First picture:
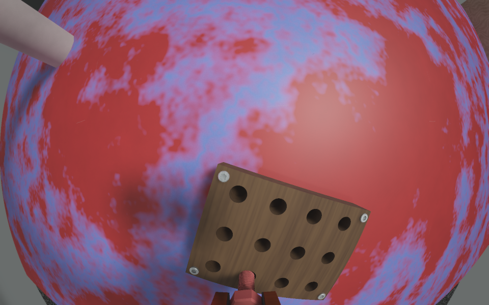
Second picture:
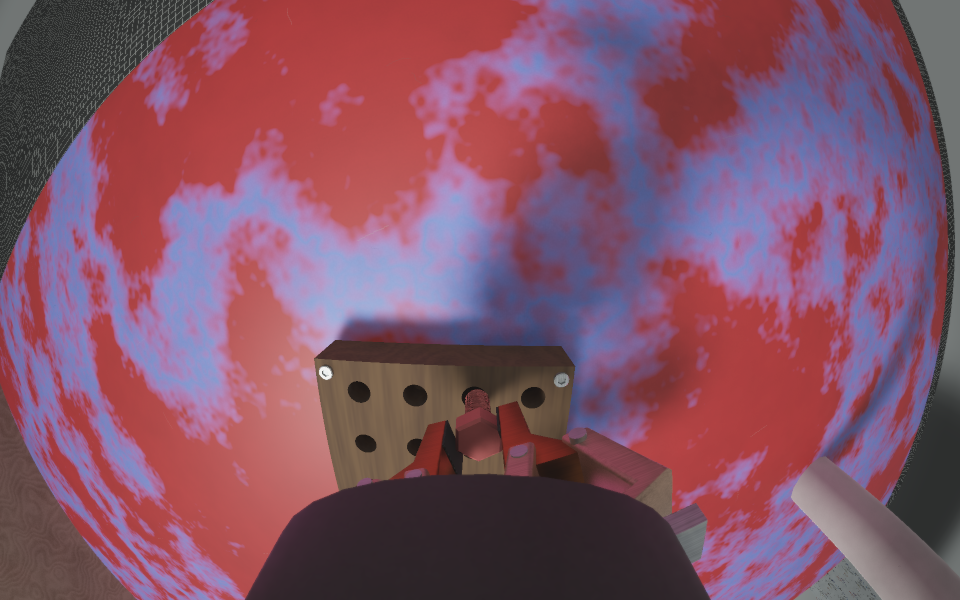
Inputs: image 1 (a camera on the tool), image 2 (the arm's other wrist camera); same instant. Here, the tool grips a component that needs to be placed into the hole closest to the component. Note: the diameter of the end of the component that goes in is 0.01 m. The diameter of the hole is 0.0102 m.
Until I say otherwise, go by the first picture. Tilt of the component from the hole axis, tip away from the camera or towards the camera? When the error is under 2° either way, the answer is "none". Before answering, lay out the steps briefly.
Tip at (246, 275)
20 mm back along its center line: (246, 295)
If it were straight, that would be at (246, 295)
The difference has a component of 0.2 px away from the camera
At about 1.13 px/mm, that's 0.2 / 1.13 = 0.2 mm
Its tail end leans asin(0.2 / 20) = 1° that way, so its tip points towards the camera
=> none
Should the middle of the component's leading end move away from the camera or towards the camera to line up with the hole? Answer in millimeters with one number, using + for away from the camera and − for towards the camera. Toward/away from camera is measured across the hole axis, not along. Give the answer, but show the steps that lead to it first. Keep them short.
The first picture: tip at (246, 275), hole at (248, 276)
The second picture: tip at (477, 399), hole at (474, 397)
Let g be the gap along the axis, d the offset away from the first picture's camera, and s the offset to the right in the first picture
s ≈ -1.0 mm
In the first picture it looks -0.7 mm out along the axis: 0.63 g + 0.78 d = -0.7
In the second picture it looks 0.8 mm out along the axis: 0.47 g - 0.84 d + 0.28 s = 0.8
Solving: g = 0.3 mm, d = -1.1 mm
=> 1.1
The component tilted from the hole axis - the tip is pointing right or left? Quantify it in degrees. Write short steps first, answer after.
Tip at (246, 275)
20 mm back along its center line: (246, 295)
If it were straight, that would be at (246, 295)
The difference has a component of 0.7 px left
At about 1.79 px/mm, that's 0.7 / 1.79 = 0.4 mm
Its tail end leans asin(0.4 / 20) = 1° that way, so its tip points right
=> right, 1°
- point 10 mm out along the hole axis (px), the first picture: (248, 285)
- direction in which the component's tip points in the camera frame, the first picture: [0.03, 0.00, 1.00]
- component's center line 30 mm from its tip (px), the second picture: (479, 440)
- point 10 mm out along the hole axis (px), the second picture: (474, 409)
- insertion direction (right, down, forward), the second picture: [-0.01, -0.21, 0.98]
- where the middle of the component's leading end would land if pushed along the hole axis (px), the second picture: (477, 399)
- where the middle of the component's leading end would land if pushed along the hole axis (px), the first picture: (246, 275)
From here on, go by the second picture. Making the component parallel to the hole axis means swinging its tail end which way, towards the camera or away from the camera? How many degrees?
away, 1°
